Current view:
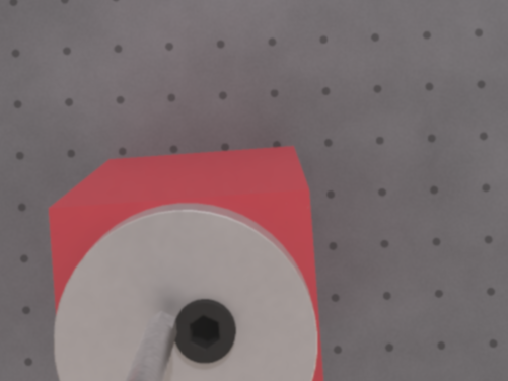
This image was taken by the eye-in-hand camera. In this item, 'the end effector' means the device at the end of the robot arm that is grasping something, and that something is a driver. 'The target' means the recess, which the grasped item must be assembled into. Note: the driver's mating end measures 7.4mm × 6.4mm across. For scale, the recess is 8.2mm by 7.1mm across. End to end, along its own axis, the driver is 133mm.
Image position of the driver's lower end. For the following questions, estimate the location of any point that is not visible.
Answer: (163, 325)

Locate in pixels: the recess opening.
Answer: (204, 332)

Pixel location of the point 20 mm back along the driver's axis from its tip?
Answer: (154, 351)

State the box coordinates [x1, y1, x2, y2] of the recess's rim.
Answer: [189, 316, 219, 348]

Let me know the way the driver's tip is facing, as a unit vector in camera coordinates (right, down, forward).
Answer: [0.02, 0.01, 1.00]

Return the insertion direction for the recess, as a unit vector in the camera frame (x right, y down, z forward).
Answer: [0.02, 0.01, 1.00]

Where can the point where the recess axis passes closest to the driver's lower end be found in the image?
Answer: (203, 340)

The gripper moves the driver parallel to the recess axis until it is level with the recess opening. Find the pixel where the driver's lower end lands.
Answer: (165, 318)

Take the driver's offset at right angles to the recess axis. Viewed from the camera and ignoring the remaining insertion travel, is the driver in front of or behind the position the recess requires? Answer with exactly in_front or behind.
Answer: in_front

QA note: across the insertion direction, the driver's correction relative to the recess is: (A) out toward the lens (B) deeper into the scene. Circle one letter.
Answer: B

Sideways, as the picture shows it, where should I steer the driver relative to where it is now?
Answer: Further right

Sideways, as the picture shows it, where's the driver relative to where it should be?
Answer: Too far left
